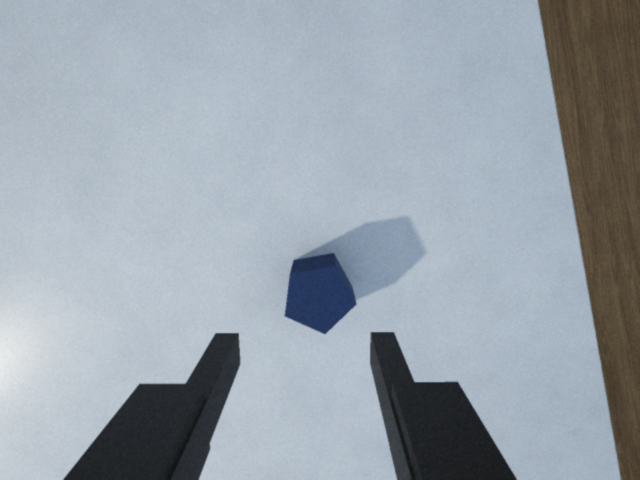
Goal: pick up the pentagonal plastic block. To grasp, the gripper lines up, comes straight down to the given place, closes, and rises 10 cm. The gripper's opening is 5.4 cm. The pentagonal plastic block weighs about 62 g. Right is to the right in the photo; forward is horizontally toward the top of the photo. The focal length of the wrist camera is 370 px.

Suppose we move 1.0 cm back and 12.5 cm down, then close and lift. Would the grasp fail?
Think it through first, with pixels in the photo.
Open fingertips: (276, 274) and (348, 274)
Their height above the table: 2.3 cm
Way in: clear.
The fingers overlap it by 1.3 cm from their tips.
Width at the pads: 4.2 cm
Once gripped, the pads press on it about 20° from head-on.
Weight: about 62 g
Center of mass: (318, 290), 1.6 cm horizontally from the middle of where it's gripped
The pads can hold that.
Answer: No.

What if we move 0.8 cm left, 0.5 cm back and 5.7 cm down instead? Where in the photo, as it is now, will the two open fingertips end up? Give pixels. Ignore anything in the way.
(248, 303) and (342, 302)

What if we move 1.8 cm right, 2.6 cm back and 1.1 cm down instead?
(287, 384) and (403, 383)

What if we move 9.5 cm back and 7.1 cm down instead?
(270, 423) and (351, 422)

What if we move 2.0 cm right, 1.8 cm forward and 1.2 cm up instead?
(284, 319) and (427, 318)
